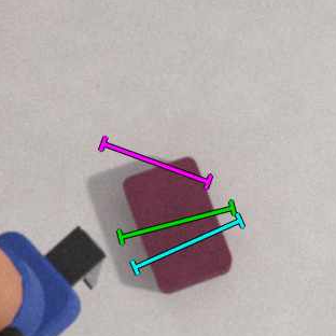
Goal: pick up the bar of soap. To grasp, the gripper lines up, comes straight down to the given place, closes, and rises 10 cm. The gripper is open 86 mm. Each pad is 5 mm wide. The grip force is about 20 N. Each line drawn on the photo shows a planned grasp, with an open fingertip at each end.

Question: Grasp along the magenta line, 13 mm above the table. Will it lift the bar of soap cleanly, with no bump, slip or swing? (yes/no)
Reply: no
